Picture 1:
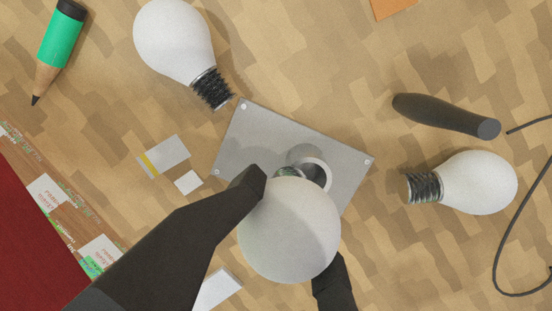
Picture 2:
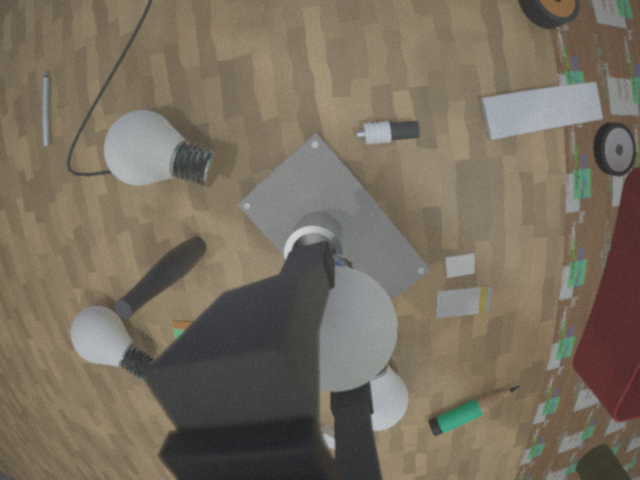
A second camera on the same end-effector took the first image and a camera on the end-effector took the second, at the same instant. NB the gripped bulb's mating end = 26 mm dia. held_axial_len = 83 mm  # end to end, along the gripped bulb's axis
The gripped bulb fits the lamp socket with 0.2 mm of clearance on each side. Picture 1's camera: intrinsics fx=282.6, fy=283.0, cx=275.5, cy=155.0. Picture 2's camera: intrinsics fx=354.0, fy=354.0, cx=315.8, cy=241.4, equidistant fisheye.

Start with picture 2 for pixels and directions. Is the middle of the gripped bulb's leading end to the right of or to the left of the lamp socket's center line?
right
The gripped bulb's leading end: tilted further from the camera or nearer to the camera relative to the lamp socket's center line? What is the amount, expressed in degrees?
0°
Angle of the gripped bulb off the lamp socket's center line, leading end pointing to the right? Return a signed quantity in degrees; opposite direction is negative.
-1
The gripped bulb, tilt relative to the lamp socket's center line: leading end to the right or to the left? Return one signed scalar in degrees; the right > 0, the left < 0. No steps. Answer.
-1
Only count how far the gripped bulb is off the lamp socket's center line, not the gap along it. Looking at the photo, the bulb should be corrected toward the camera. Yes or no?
Yes
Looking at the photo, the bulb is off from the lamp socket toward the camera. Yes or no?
No
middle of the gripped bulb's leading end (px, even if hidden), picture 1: [289, 182]
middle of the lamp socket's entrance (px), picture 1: [308, 179]
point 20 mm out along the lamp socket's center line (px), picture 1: [311, 190]
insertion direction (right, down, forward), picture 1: [0.03, -0.30, 0.95]
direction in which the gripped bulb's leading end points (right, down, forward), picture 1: [0.05, -0.30, 0.95]
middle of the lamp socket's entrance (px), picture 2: [313, 254]
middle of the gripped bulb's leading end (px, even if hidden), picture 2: [334, 274]
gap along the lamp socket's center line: 10.6 mm
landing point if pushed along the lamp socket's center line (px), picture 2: [334, 267]
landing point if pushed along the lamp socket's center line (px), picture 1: [288, 176]
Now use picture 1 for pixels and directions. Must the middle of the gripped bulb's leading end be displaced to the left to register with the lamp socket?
no
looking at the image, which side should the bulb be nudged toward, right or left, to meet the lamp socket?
right
